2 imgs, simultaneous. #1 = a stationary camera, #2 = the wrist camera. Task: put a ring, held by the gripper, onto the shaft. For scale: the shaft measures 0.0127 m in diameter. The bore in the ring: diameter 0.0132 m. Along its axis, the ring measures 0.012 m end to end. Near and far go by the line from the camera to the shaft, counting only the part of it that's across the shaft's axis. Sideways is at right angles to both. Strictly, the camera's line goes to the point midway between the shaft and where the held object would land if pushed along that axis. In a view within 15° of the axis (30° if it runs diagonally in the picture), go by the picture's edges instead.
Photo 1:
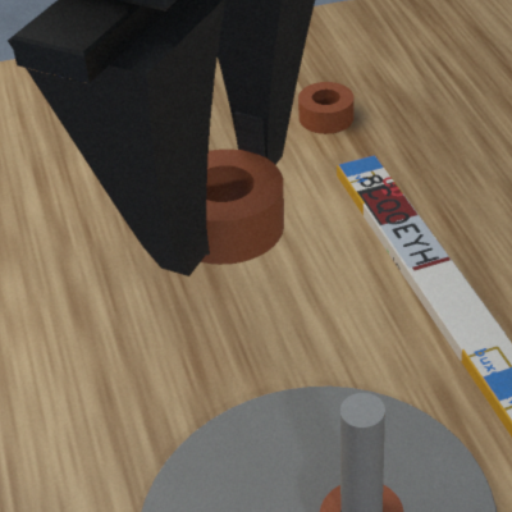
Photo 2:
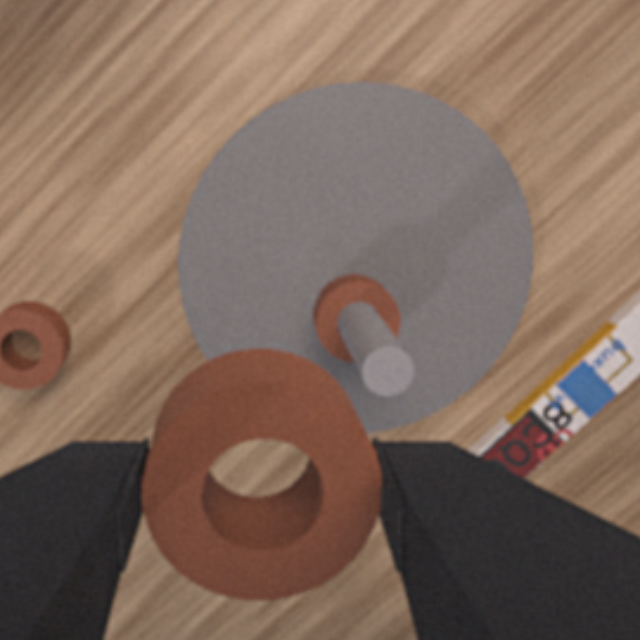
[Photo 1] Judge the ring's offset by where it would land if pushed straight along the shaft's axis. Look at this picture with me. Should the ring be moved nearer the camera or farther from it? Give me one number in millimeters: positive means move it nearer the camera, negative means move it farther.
-21.4 mm

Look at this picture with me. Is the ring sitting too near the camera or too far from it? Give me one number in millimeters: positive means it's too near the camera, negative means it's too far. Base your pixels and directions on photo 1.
+21.4 mm

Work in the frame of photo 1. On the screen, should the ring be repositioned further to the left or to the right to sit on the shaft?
It should be repositioned further to the right.

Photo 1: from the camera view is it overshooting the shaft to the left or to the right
to the left
